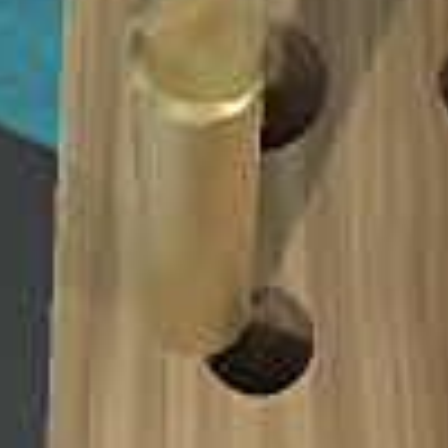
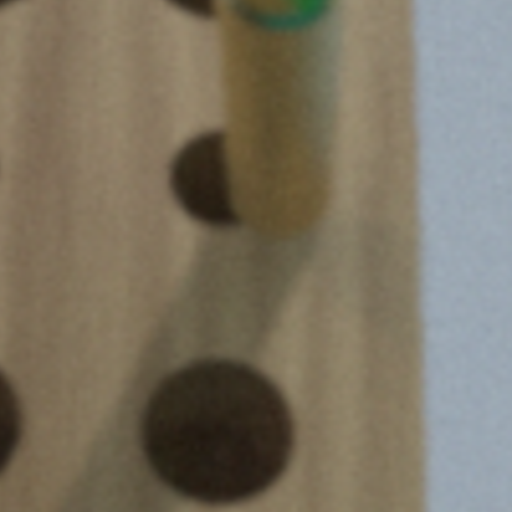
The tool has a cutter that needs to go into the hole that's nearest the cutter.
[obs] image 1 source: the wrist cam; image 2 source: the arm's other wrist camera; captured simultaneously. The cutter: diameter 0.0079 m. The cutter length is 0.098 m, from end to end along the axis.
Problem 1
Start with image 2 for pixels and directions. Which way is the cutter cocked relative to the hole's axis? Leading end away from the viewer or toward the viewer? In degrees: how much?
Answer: Away, 1°
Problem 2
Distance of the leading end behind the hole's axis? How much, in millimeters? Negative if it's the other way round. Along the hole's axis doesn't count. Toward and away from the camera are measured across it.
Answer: -0.8
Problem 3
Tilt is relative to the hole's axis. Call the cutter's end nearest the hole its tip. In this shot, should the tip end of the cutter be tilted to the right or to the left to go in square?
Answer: It should be tilted to the left.
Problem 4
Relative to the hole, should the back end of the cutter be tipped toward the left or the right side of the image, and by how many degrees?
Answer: Toward the right side, 4 degrees
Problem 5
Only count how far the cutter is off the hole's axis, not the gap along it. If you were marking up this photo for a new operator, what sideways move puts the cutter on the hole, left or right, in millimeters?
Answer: Left, 4.7 mm
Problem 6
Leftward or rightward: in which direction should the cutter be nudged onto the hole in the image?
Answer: Leftward
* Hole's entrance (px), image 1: (258, 339)
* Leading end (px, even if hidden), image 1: (196, 306)
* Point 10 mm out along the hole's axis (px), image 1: (250, 295)
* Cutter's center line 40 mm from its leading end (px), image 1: (196, 83)
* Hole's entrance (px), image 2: (221, 178)
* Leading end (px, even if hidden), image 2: (281, 191)
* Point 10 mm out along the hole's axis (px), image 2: (229, 137)
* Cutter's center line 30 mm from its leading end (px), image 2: (281, 52)
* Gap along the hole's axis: 2.5 mm
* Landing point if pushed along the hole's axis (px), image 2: (278, 201)
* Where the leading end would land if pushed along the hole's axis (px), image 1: (199, 317)
